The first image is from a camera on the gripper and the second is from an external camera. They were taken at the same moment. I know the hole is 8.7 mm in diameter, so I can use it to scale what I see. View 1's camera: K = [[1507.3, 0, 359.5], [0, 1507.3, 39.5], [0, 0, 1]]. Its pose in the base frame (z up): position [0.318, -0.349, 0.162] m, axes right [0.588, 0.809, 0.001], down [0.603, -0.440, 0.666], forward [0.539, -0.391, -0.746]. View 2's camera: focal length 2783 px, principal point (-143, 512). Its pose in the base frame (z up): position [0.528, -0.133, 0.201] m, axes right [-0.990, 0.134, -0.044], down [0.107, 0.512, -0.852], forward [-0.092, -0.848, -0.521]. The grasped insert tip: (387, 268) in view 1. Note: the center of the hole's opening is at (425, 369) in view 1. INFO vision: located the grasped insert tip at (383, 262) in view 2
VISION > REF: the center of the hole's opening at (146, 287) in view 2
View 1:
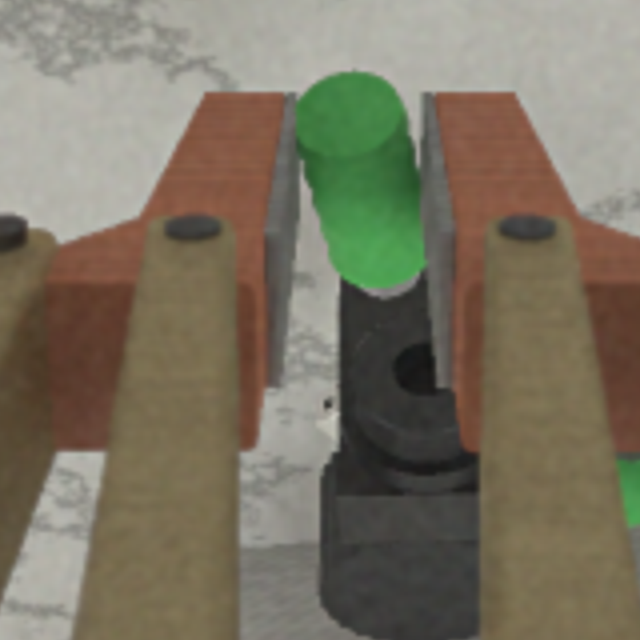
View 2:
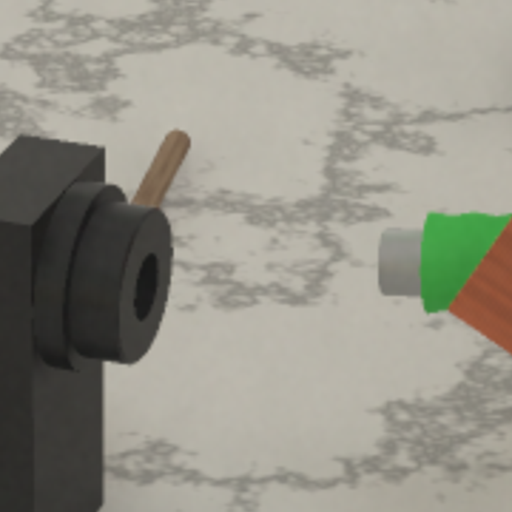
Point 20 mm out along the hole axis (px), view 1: (422, 272)
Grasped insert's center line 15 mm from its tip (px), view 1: (367, 193)
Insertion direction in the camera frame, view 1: [0.05, 0.75, 0.67]
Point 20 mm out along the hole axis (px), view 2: (300, 313)
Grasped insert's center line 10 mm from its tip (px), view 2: (467, 263)
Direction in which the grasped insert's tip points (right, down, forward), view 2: [-0.93, -0.04, 0.36]
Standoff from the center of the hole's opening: 29.0 mm
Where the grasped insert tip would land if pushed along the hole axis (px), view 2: (158, 226)
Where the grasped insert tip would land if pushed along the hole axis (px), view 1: (396, 412)
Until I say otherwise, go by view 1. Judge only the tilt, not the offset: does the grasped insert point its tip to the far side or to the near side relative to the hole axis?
Far side
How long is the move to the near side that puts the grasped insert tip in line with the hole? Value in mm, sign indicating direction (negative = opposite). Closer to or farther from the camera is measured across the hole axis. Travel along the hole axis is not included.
-6.6
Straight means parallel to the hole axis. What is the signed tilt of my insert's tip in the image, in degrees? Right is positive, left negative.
6.3°
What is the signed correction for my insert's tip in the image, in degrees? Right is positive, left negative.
-6.3°
